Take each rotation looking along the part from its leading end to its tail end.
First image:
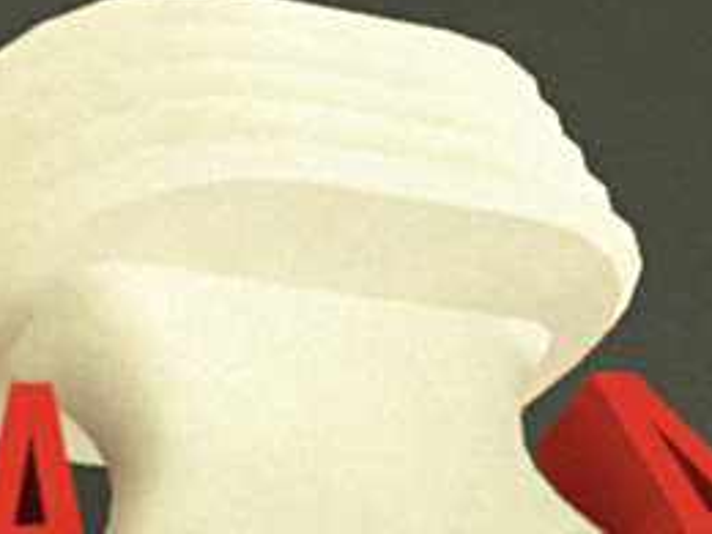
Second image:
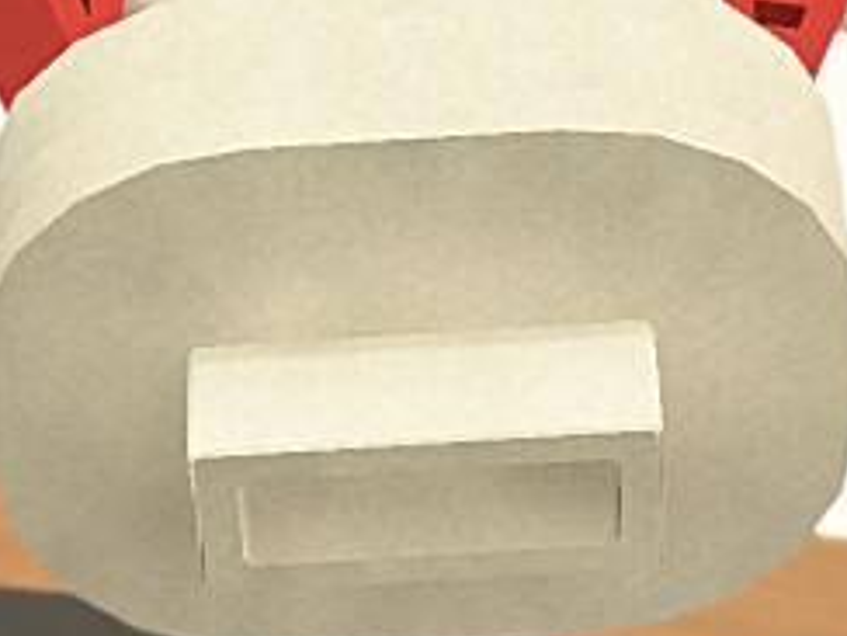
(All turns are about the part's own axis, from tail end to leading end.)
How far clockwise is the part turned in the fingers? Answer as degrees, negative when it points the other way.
-15
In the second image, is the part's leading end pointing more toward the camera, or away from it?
toward
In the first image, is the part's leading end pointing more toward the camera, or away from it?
away
